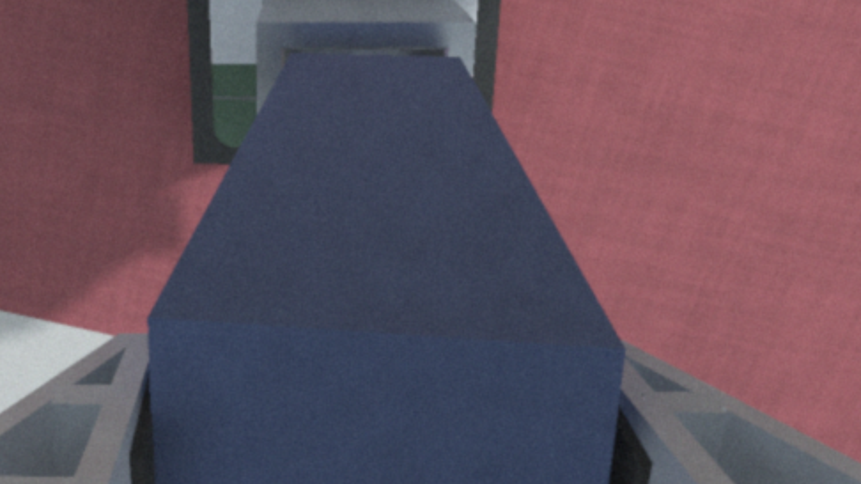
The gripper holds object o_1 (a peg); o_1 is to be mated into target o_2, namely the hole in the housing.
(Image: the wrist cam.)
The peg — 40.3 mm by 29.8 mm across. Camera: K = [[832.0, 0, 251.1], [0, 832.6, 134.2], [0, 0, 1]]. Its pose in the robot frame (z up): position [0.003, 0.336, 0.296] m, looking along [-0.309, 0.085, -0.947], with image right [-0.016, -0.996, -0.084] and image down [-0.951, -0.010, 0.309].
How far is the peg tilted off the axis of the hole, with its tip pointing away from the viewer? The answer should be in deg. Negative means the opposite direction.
3

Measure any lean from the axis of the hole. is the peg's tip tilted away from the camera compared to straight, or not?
yes
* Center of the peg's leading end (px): (372,115)
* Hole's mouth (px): (362,107)

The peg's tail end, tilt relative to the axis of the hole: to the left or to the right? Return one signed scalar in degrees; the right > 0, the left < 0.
-3

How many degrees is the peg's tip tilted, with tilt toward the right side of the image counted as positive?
3°
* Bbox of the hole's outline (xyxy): [284, 50, 445, 162]

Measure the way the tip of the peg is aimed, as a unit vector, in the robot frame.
[-0.04, -0.05, -1.00]

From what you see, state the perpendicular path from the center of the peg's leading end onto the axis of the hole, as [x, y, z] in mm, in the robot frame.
[-1.9, 1.7, 0.0]

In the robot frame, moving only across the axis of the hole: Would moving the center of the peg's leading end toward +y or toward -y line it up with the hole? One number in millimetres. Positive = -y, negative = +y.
-1.7

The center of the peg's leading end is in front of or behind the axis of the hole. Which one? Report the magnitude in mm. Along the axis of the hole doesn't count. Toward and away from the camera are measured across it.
1.6 mm in front

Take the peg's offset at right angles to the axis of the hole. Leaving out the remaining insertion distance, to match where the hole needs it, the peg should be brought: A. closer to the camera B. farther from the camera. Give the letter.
B
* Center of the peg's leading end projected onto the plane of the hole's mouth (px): (369,100)

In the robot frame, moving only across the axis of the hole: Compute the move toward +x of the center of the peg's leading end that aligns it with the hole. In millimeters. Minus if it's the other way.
-1.9
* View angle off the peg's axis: 14°
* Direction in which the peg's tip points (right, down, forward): [0.14, -0.27, 0.95]
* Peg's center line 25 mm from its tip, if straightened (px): (378,148)
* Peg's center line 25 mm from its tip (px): (371,143)

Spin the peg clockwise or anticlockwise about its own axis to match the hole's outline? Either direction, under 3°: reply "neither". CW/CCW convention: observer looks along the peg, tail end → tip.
neither
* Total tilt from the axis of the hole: 4°
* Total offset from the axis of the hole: 2.5 mm
